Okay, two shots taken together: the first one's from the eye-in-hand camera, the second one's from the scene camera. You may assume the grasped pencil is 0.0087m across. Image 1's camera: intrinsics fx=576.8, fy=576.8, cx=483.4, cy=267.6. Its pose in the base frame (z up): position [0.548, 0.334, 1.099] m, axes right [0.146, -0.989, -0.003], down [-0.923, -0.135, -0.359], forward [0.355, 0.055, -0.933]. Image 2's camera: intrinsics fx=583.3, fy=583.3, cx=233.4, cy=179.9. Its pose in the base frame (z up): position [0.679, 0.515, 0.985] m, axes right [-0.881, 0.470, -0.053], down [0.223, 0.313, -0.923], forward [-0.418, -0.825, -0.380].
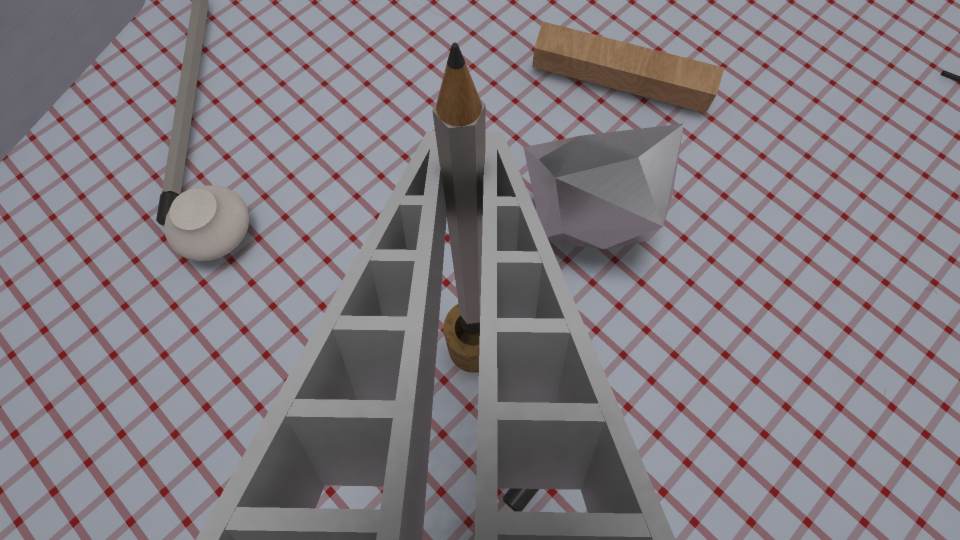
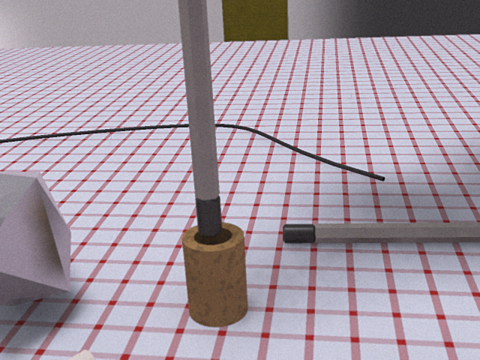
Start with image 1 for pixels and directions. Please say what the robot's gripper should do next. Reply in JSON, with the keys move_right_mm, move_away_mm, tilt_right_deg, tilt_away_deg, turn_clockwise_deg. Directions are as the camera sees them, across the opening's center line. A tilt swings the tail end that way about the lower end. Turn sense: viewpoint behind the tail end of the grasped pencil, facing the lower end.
{"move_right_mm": -0.1, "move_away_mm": -1.0, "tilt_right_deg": 0, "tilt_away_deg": 0, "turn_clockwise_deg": 0}

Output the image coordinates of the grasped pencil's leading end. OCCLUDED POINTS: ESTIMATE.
(472, 323)

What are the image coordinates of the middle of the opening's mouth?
(472, 327)

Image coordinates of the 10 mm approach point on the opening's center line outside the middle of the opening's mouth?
(472, 320)

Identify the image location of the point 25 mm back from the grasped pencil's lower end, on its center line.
(471, 303)

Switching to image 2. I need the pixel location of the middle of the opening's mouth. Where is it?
(213, 235)

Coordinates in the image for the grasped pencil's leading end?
(210, 232)

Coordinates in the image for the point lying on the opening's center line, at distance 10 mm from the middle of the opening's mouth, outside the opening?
(211, 210)

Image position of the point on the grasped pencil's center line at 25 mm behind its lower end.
(205, 166)

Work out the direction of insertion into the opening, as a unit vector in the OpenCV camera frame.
[0.05, 0.92, 0.38]

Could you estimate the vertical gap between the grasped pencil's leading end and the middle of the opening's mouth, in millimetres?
2 mm

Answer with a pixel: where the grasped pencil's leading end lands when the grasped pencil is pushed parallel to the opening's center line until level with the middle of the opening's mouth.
(210, 236)

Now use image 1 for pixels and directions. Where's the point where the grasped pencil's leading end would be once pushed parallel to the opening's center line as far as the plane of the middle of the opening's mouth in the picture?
(472, 325)

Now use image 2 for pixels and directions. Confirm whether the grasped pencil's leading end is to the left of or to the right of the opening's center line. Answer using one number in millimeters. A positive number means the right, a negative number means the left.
-1

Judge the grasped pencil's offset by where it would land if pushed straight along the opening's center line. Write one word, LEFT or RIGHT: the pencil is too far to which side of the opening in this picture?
LEFT

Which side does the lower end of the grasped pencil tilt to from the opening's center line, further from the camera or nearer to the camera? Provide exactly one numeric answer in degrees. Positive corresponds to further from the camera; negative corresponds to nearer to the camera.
0

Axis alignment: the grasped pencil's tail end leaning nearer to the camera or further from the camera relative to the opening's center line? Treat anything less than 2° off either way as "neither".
neither
